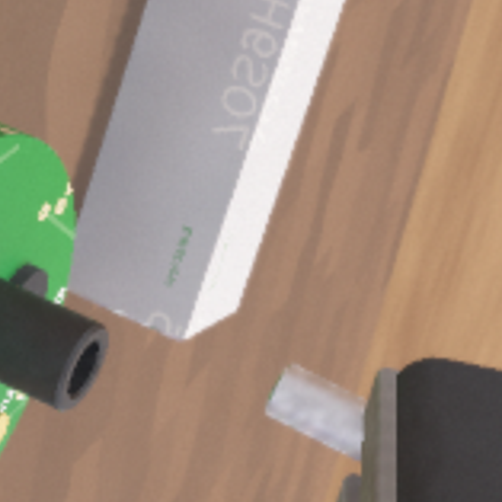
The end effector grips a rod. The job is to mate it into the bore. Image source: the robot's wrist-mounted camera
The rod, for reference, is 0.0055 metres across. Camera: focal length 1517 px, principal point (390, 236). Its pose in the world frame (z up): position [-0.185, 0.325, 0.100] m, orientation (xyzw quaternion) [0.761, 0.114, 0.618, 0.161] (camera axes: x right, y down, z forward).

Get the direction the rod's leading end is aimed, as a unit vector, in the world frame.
[-0.03, 0.05, -1.00]
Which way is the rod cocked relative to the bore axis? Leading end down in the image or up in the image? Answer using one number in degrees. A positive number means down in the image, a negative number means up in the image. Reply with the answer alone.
-3
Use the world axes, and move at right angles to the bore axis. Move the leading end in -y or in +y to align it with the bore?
-y
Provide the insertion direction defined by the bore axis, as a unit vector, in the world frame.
[0.00, 0.00, -1.00]
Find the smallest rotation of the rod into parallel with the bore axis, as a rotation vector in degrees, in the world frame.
[-3, -2, 0]
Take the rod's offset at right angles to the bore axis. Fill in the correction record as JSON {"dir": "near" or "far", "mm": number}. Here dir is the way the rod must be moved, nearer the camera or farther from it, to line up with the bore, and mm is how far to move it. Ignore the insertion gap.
{"dir": "near", "mm": 1.4}
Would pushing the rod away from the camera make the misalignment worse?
Yes
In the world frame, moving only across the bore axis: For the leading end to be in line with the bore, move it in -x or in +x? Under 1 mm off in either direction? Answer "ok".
-x
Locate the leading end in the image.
(277, 387)
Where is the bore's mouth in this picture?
(85, 369)
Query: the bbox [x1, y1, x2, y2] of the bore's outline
[69, 341, 101, 396]
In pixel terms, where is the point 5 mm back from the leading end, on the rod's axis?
(324, 411)
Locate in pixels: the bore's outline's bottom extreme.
(72, 396)
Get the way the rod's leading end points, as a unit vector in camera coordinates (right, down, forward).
[-0.89, -0.43, 0.15]
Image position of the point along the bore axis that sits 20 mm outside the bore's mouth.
(272, 455)
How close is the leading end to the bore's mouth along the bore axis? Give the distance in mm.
17.4 mm
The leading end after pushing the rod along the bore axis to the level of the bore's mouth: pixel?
(117, 314)
